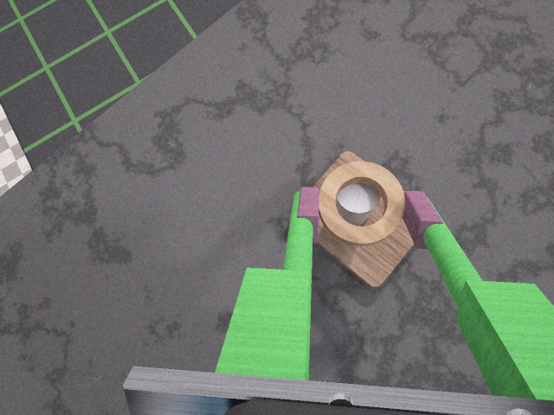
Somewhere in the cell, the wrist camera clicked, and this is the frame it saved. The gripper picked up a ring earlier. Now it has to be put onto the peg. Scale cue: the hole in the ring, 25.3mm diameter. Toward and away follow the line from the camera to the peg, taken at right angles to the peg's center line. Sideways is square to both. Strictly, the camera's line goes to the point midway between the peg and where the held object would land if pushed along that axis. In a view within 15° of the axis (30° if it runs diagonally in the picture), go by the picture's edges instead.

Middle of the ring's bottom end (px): (359, 206)
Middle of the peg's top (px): (358, 191)
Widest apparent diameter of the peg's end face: 46 px
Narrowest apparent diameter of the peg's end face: 43 px
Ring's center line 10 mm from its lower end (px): (361, 201)
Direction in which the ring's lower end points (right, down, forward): [0.10, 0.24, 0.97]
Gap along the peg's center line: 3.0 mm
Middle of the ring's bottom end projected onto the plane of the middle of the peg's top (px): (358, 207)

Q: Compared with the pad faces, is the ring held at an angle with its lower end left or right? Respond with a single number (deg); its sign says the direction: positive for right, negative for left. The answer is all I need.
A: 1

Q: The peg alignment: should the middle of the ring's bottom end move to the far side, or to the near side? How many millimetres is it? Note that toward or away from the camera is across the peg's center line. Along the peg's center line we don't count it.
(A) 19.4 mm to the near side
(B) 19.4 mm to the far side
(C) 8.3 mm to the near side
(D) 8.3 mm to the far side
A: D

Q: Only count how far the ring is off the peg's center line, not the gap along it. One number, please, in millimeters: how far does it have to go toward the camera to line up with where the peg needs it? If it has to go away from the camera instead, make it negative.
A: -8.3 mm
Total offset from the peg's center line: 9.2 mm
